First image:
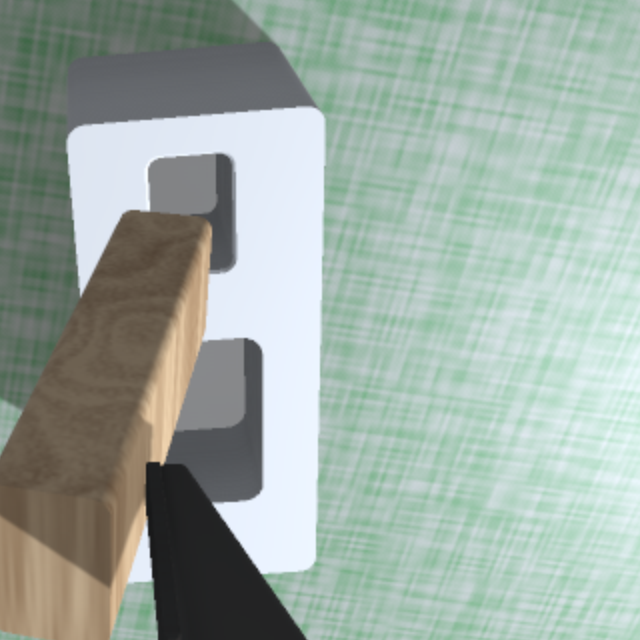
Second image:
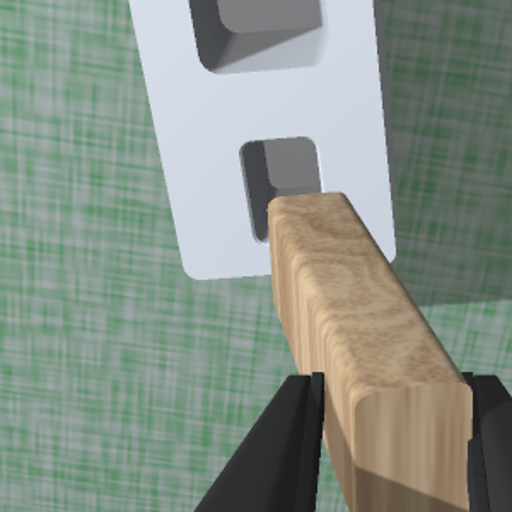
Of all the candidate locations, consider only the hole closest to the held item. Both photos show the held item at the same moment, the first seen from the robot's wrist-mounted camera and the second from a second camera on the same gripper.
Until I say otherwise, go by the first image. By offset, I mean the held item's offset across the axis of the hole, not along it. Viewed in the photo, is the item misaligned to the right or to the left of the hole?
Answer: Left

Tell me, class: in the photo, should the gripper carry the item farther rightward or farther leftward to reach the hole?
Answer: It should carry it farther rightward.

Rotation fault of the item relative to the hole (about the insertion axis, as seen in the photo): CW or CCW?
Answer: CW

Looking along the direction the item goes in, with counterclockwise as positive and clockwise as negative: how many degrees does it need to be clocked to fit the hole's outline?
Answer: 5°

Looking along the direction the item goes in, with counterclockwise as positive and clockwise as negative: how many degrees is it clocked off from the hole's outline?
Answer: -5°

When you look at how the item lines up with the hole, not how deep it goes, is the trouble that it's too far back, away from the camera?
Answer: No

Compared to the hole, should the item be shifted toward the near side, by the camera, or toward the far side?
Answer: Toward the far side, 2 mm.

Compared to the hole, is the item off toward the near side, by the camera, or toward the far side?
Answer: Toward the near side, 2 mm.

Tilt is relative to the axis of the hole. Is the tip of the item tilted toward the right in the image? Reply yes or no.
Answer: yes

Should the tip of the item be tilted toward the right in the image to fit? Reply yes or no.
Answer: no
